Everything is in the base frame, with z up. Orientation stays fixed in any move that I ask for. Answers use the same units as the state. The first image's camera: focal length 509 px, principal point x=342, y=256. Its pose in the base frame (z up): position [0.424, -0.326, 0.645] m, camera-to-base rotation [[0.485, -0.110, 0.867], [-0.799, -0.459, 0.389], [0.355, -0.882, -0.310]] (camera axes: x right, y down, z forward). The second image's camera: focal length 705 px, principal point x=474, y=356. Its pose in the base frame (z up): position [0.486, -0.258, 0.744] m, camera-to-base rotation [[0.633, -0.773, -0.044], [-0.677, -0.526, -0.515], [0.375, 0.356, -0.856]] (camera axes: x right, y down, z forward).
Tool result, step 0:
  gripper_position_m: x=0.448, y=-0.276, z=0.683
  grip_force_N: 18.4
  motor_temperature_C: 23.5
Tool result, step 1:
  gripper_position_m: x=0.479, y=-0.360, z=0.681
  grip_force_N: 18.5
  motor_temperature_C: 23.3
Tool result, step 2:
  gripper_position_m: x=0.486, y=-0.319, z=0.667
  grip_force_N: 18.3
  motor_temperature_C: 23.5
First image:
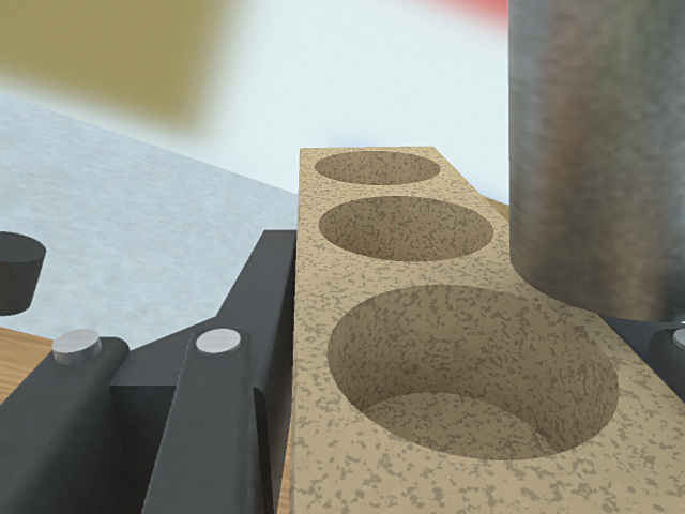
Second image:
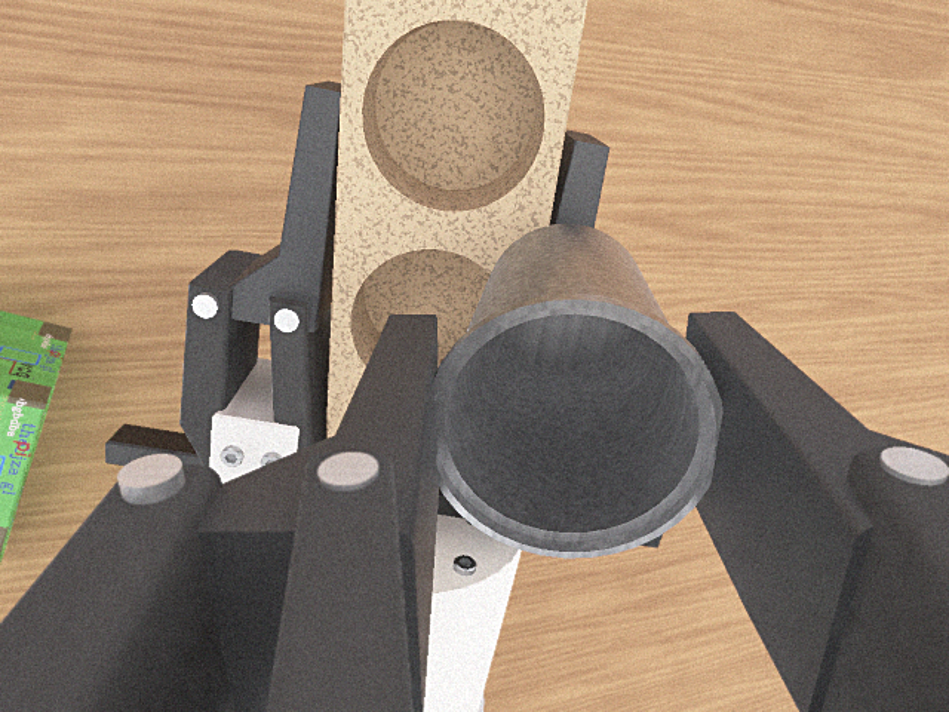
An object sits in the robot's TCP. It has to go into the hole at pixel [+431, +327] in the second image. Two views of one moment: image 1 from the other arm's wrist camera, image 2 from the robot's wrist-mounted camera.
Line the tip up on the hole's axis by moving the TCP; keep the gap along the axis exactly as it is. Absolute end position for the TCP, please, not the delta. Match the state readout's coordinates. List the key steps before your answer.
Now at x=0.486, y=-0.319, z=0.667
Move by x=-0.021, y=0.011, z=-0.009
x: 0.486 - 0.021 = 0.465
y: -0.319 + 0.011 = -0.308
z: 0.667 - 0.009 = 0.658
Final answer: x=0.465, y=-0.308, z=0.658
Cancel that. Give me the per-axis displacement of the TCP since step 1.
x=0.007, y=0.041, z=-0.014
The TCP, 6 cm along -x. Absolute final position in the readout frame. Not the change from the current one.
x=0.426, y=-0.319, z=0.667
